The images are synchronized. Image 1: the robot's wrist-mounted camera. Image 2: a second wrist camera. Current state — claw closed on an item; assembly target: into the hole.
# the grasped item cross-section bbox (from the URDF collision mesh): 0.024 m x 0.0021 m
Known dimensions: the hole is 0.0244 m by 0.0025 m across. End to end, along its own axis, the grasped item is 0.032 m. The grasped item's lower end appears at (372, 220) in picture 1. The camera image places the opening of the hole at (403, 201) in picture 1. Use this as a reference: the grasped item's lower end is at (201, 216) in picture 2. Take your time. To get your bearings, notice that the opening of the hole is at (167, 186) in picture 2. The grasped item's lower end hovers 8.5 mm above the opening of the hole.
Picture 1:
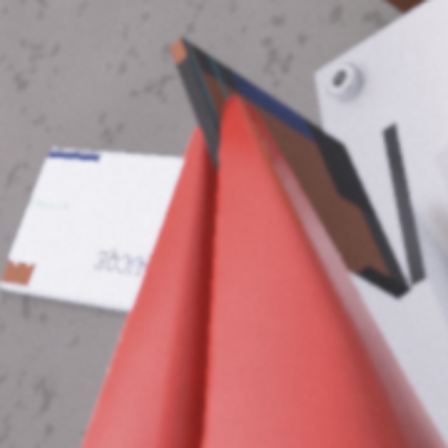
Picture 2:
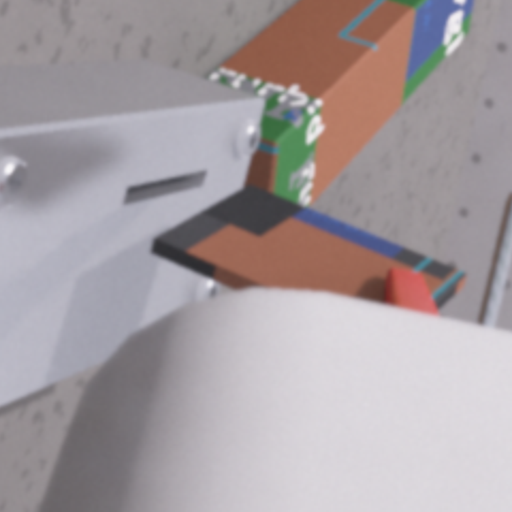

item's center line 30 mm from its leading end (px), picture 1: (214, 122)
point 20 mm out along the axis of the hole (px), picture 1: (300, 138)
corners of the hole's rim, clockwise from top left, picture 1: (381, 130), (396, 121), (427, 278), (411, 287)
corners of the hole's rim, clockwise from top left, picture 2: (127, 186), (207, 169), (202, 186), (122, 205)
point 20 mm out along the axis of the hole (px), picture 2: (304, 234)
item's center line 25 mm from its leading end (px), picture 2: (378, 291)
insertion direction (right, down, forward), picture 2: [-0.92, -0.27, 0.30]
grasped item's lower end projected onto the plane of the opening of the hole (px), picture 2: (142, 195)
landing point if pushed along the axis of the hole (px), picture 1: (415, 246)
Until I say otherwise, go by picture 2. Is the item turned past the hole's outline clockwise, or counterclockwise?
counterclockwise
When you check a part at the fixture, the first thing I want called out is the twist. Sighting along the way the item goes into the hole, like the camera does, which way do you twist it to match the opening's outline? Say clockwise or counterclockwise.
clockwise
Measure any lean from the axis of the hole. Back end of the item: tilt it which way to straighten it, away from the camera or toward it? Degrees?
Away from the camera, 2°
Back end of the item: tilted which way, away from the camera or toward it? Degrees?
Toward the camera, 2°
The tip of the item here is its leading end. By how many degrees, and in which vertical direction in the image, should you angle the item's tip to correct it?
3° down
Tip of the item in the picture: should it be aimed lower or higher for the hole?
lower
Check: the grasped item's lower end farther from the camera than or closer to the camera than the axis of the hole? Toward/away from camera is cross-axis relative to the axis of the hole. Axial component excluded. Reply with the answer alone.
closer
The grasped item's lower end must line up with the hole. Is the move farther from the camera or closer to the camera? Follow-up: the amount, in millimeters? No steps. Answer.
farther, 6.7 mm
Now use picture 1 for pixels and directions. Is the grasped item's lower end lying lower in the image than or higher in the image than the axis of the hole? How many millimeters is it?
lower, 3.9 mm
